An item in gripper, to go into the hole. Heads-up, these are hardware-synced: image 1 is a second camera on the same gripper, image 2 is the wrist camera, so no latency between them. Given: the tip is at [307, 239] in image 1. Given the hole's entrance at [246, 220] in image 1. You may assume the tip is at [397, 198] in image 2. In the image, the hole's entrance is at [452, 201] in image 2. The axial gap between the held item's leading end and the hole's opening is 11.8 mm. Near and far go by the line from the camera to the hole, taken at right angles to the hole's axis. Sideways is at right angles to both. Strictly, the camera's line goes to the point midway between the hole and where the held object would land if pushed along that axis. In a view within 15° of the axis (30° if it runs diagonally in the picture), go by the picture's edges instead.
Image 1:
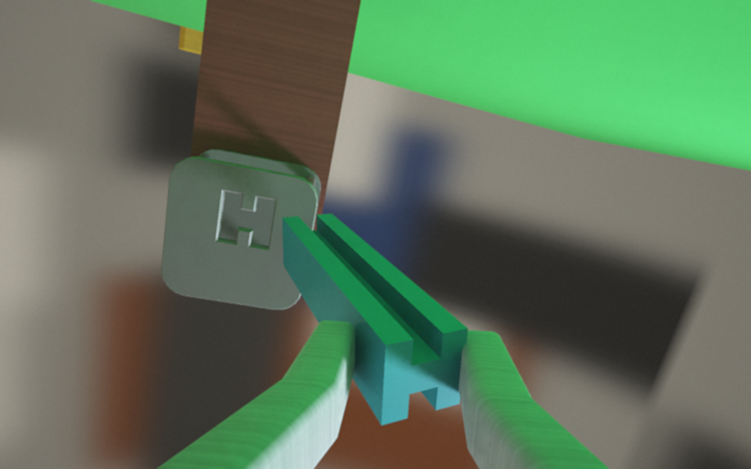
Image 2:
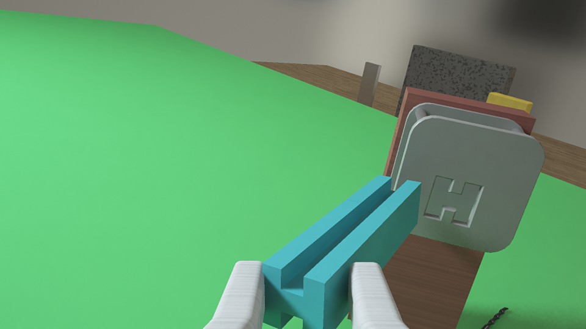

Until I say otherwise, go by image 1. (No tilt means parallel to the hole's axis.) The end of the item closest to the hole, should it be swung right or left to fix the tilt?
It should be swung right.
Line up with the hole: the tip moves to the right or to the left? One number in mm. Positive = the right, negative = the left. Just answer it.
-25.3
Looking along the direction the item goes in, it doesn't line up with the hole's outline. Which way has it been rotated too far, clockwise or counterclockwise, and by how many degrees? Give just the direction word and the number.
counterclockwise 10
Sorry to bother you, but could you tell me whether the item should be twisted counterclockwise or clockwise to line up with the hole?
Clockwise
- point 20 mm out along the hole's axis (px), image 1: [235, 233]
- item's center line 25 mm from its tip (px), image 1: [326, 261]
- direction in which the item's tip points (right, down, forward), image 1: [-0.40, -0.30, 0.87]
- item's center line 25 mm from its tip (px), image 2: [379, 217]
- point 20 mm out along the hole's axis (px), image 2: [459, 220]
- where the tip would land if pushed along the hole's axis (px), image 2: [397, 189]
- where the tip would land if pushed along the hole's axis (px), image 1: [309, 231]
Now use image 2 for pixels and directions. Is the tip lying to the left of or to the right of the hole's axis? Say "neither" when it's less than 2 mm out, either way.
left
